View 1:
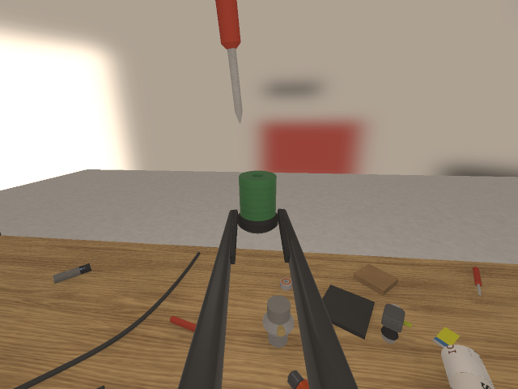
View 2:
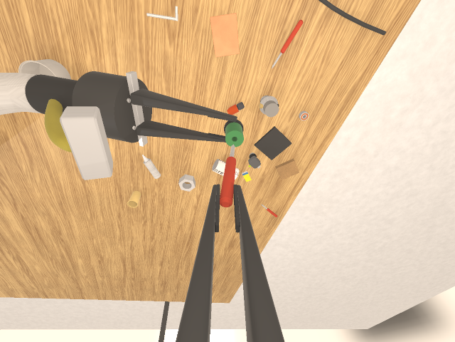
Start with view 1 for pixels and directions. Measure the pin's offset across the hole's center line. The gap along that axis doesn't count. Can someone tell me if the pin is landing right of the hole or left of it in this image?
It's landing left of it.

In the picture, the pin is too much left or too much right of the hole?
Too much left

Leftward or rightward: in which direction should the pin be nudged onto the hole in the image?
Rightward

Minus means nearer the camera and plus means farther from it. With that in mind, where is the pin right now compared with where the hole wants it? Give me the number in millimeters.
-3 mm

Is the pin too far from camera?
No

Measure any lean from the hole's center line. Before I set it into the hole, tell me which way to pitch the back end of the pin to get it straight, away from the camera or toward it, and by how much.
Away from the camera by 6°

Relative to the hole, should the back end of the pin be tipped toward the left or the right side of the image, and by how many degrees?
Toward the right side, 5 degrees

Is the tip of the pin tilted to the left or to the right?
The tip is tilted to the right.
